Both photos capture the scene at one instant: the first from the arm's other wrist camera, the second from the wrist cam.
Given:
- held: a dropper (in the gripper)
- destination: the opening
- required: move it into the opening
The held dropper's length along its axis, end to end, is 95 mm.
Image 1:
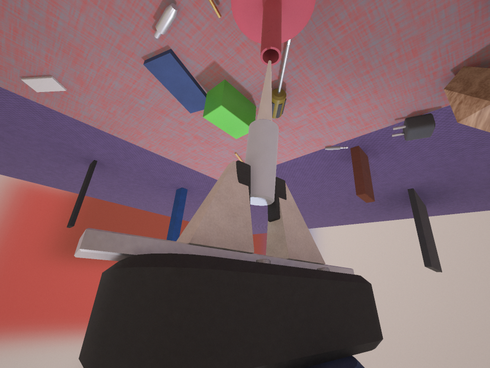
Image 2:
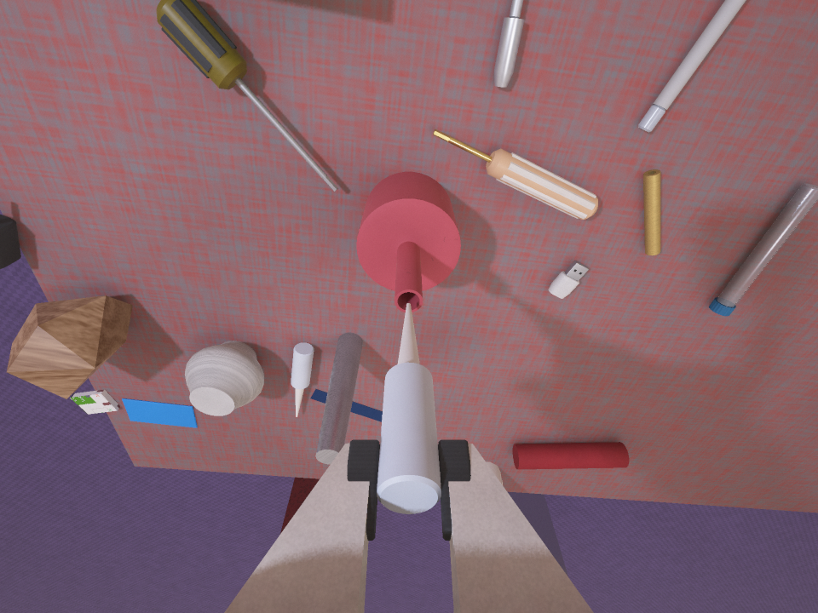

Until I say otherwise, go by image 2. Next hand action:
Swing the dropper's tail end 3 deg further from the camera, pivoting on its tip. Shift the dropper 0.8 mm further from the camera. Then slide it straight in.
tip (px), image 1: (269, 61)
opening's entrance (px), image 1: (270, 56)
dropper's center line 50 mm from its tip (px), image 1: (263, 126)
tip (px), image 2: (408, 304)
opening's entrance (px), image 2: (408, 301)
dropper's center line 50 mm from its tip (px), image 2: (408, 378)
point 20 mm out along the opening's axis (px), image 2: (408, 327)
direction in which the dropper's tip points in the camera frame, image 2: [0.00, -0.54, 0.84]
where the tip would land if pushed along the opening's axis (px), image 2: (408, 300)
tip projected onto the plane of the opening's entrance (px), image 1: (269, 57)
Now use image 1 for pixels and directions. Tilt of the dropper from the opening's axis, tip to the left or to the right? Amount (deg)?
right, 2 deg
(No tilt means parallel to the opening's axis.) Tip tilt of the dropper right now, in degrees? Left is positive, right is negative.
-2°
